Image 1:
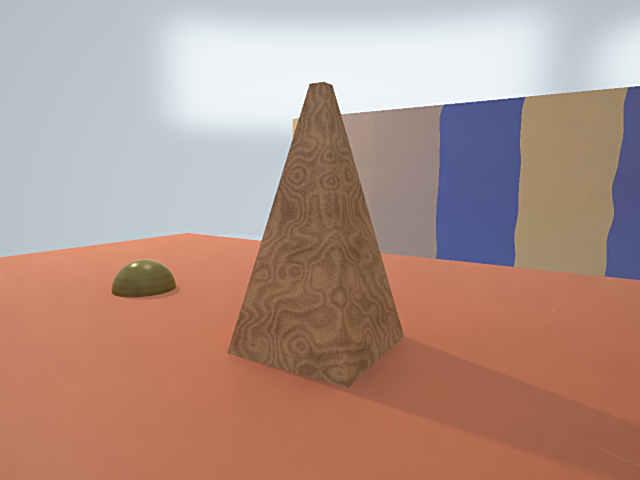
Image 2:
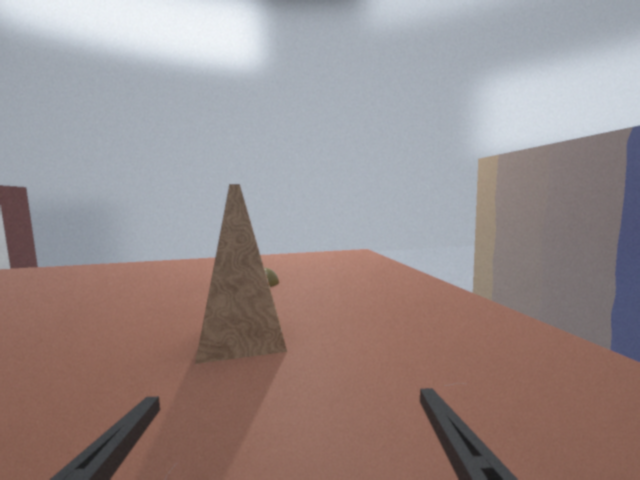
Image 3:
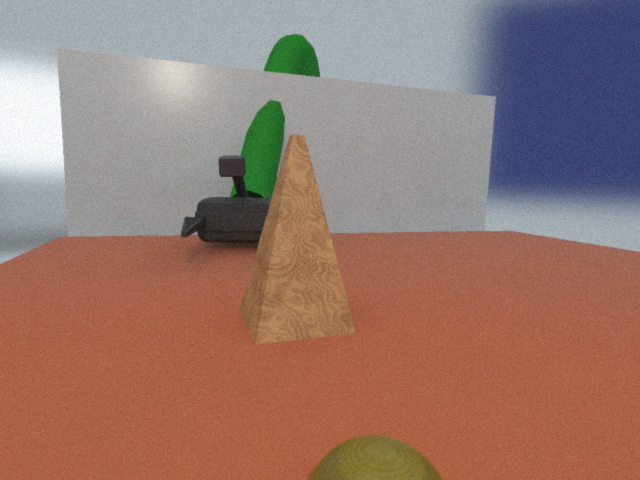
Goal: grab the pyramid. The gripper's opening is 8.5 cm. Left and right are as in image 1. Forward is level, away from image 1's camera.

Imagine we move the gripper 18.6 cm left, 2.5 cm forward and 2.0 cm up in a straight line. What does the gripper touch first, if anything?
The pyramid
